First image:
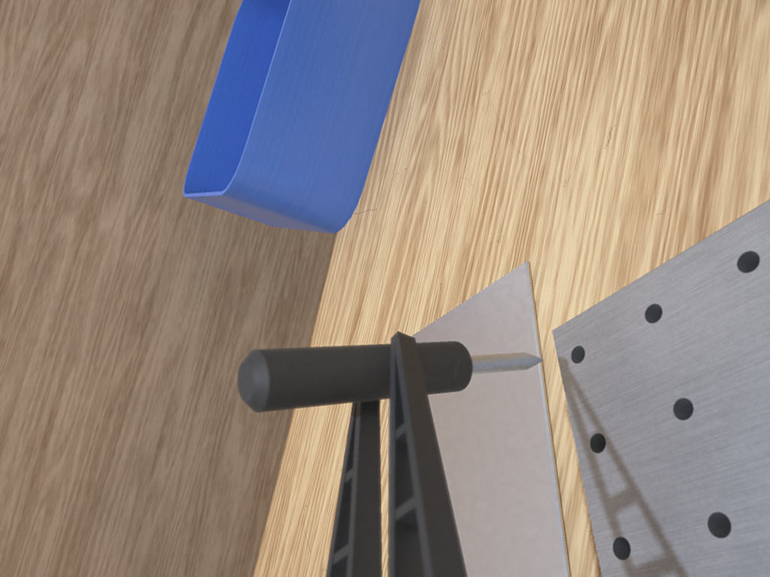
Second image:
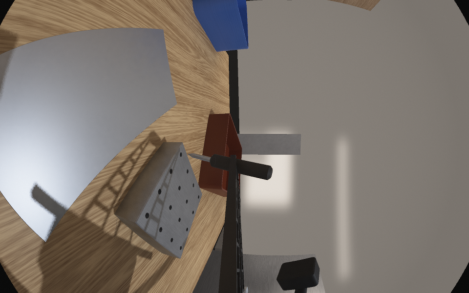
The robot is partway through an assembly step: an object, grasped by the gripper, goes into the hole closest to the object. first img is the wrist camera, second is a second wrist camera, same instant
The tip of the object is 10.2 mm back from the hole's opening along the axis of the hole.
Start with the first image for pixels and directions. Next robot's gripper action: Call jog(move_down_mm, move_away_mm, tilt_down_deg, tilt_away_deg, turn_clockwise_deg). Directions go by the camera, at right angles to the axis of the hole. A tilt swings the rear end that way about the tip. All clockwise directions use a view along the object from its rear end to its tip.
jog(-3.9, -1.1, -13, 9, 0)
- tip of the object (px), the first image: [542, 359]
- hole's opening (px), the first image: [577, 354]
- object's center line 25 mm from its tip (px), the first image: [471, 365]
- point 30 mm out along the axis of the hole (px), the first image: [490, 327]
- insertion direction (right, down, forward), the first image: [0.85, 0.27, 0.46]
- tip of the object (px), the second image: [187, 154]
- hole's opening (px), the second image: [180, 154]
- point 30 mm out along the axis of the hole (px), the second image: [208, 155]
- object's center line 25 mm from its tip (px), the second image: [209, 159]
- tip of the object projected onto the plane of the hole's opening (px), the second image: [178, 153]
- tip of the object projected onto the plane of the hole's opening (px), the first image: [570, 368]
